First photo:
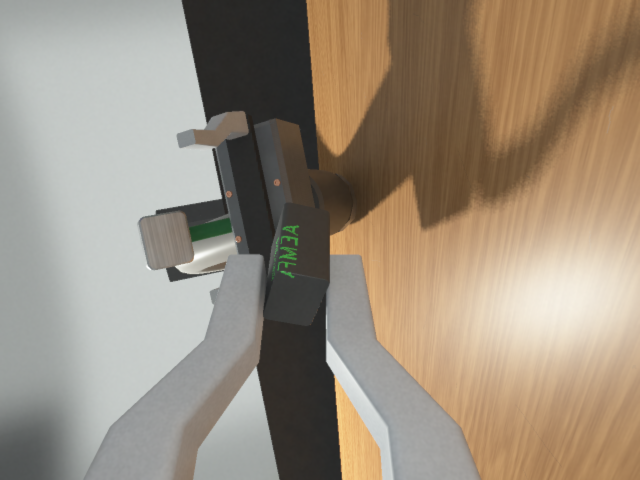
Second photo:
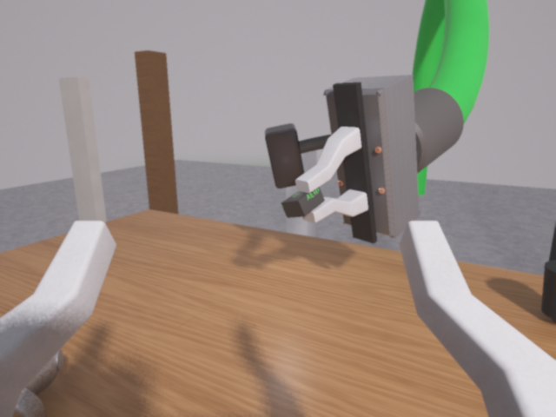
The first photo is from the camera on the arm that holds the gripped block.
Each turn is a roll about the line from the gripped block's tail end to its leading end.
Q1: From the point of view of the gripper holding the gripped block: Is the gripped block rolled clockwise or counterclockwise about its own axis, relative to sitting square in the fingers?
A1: clockwise

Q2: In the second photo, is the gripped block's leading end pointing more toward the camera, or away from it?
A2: toward

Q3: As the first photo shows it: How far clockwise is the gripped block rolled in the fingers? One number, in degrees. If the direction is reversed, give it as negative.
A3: 16
